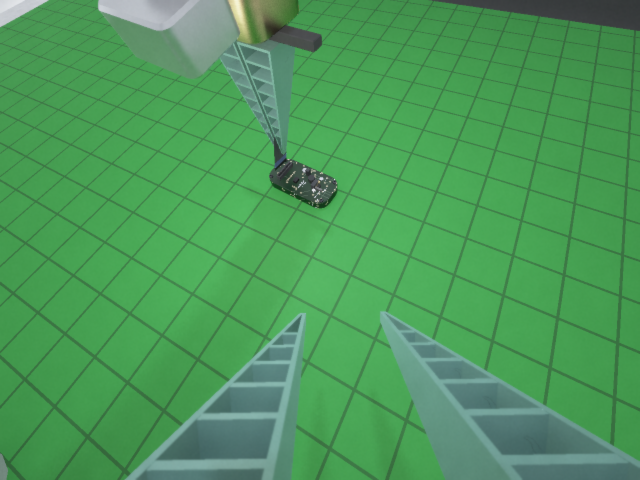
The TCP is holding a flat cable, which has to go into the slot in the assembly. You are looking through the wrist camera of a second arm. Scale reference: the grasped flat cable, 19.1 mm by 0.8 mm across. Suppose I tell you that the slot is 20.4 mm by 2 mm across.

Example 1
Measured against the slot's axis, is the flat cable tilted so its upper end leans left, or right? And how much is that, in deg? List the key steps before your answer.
Leading end at (280,165)
10 mm back along its center line: (280,158)
If it were straight, that would be at (278,158)
The difference has a component of 1.9 px right
At about 1.0 px/mm, that's 1.9 / 1.0 = 1.9 mm
Its upper end leans asin(1.9 / 10) = 11° that way, so its leading end points left
So: Right, 11°

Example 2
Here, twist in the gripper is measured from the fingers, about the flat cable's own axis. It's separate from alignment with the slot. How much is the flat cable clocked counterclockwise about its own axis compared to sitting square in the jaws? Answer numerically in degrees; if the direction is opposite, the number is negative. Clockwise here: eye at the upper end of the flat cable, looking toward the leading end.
1

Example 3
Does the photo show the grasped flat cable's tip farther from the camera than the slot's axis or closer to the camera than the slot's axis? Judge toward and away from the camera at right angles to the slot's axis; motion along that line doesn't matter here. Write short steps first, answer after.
Leading end at (280,165), slot at (284,169)
Gap along the axis ≈ 9.3 mm
Pushed straight in, it lands at (282,171)
Its miss has a component of 1.7 px closer to the camera
Scale that way ≈ 0.71 px/mm
Offset = 1.7 / 0.71 = 2.4 mm
So: Closer

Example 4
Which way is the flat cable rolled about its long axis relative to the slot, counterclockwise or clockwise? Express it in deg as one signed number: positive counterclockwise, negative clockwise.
0

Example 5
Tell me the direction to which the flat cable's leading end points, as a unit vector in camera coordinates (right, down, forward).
[-0.11, 0.47, 0.87]

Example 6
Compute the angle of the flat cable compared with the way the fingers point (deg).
11°

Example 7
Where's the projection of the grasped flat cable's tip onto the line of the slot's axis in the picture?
(282,162)
